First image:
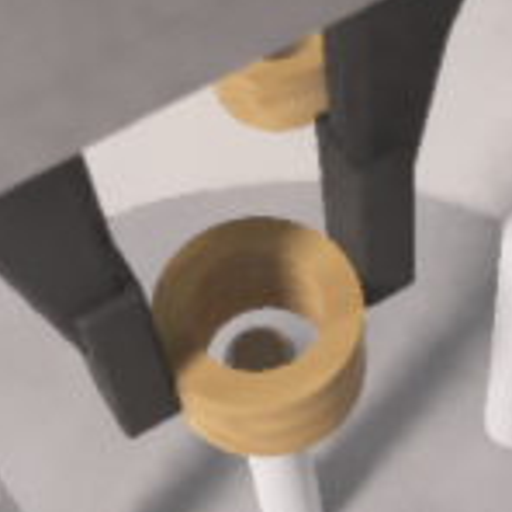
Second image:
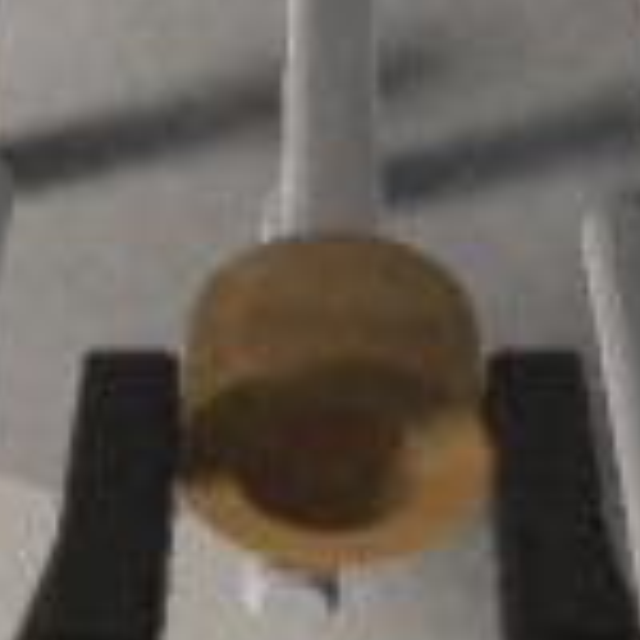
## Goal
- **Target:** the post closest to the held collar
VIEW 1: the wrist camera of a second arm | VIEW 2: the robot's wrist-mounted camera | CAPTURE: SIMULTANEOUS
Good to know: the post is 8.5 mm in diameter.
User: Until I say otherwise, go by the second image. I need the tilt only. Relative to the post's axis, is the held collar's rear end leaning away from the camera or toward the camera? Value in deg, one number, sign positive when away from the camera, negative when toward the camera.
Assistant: 0

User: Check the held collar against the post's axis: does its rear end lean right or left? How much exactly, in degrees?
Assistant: 0°

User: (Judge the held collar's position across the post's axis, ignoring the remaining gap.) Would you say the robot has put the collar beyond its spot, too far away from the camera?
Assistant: Yes

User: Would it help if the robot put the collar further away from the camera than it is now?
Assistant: No
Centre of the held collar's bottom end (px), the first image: x=267, y=365
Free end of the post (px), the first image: x=259, y=353
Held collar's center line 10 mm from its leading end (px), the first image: x=260, y=327
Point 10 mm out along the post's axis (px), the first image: x=251, y=314
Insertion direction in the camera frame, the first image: [-0.01, 0.37, 0.93]
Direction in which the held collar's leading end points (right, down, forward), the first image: [-0.01, 0.36, 0.93]
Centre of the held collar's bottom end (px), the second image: x=332, y=337
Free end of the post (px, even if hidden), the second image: x=332, y=318
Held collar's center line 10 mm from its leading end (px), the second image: x=332, y=429
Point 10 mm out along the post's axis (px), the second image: x=332, y=408
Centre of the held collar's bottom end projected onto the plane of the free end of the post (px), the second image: x=332, y=335
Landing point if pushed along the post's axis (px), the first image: x=267, y=366

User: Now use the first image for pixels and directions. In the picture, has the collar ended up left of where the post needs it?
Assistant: No

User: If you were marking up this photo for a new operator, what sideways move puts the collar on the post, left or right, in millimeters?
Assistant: Left, 1 mm
